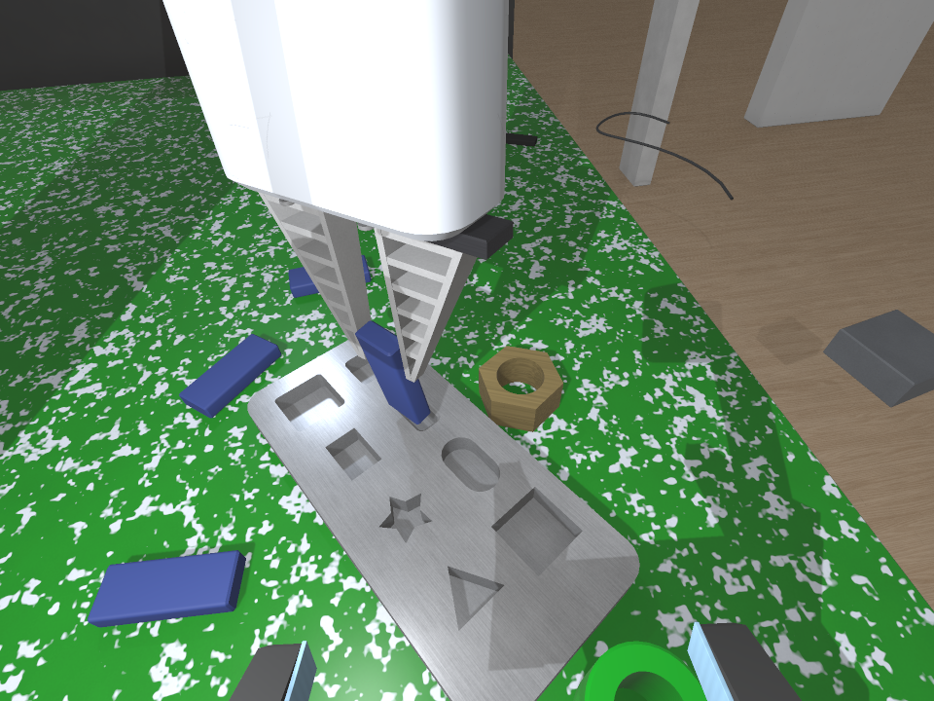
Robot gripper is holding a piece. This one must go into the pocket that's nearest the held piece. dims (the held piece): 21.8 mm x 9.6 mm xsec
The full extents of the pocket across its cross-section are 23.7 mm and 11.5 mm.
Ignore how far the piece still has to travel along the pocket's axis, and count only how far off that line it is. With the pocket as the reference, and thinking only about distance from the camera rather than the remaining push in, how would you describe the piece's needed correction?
Further from the camera
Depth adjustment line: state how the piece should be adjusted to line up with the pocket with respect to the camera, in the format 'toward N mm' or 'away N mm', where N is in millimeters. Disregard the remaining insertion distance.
away 4.2 mm
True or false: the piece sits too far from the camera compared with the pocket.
False
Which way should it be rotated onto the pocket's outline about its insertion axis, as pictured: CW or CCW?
CW
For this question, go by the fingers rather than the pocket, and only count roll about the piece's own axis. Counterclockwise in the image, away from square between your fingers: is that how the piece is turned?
No
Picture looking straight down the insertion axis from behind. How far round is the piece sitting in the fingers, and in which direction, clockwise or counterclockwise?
8.1° clockwise
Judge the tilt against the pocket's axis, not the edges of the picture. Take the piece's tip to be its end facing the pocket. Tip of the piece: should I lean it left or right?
Left.
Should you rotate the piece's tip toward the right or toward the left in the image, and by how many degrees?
Toward the left, 6.8°
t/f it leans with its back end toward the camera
true
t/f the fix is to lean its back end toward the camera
false
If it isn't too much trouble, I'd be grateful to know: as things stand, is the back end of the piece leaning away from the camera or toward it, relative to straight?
Toward
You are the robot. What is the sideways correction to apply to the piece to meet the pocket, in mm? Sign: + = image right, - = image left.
+2.8 mm
